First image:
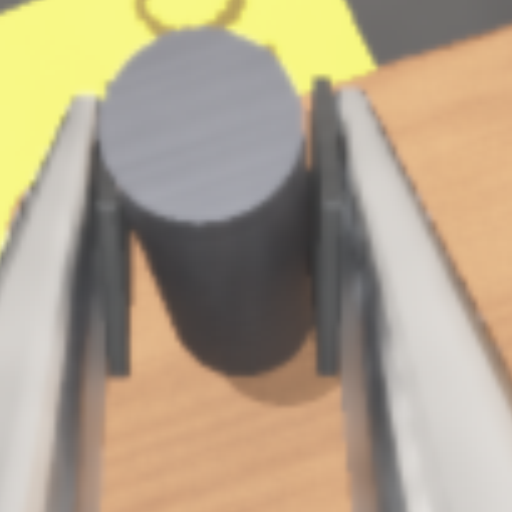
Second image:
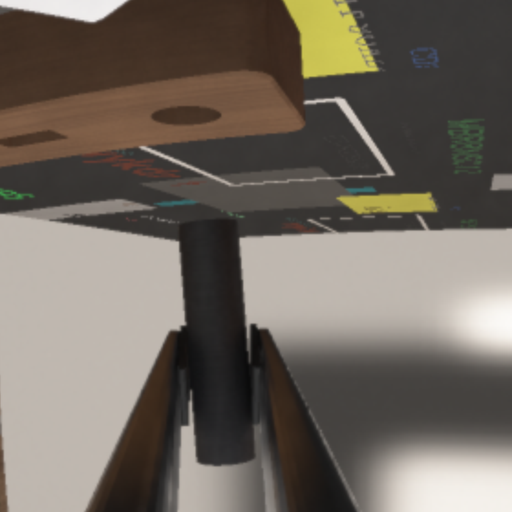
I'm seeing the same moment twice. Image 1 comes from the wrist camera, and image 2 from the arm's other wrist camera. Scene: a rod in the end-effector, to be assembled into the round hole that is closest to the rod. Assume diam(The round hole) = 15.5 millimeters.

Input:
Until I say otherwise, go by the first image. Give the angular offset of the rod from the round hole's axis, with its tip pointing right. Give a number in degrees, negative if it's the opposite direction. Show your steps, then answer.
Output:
Tip at (242, 304)
30 mm back along its center line: (220, 209)
If it were straight, that would be at (245, 202)
The difference has a component of 24.5 px left
At about 14.1 px/mm, that's 24.5 / 14.1 = 1.7 mm
Its tail end leans asin(1.7 / 30) = 3° that way, so its tip points right
Answer: 3

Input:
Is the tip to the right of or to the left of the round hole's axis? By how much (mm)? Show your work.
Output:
Tip at (242, 304), round hole at (284, 328)
Gap along the axis ≈ 24.6 mm
Pushed straight in, it lands at (241, 364)
Its miss has a component of 43.3 px left
Scale that way ≈ 10.24 px/mm
Offset = 43.3 / 10.24 = 4.2 mm
Answer: left, 4.2 mm

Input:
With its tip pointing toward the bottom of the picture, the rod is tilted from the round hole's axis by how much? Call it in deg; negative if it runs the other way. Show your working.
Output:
Tip at (242, 304)
30 mm back along its center line: (220, 209)
If it were straight, that would be at (245, 202)
The difference has a component of 6.4 px toward the bottom of the picture
At about 13.5 px/mm, that's 6.4 / 13.5 = 0.5 mm
Its tail end leans asin(0.5 / 30) = 1° that way, so its tip points toward the top of the picture
Answer: -1
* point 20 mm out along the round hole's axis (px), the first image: (289, 276)
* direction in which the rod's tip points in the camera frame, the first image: [0.09, 0.30, 0.95]
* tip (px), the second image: (207, 223)
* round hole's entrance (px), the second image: (186, 116)
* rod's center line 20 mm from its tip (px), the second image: (215, 318)
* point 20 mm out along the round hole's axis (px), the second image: (187, 204)
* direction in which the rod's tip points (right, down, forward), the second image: [-0.08, -1.00, -0.05]
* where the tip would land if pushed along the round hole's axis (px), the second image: (205, 111)

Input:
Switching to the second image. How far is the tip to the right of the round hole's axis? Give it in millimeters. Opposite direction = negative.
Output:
4.2
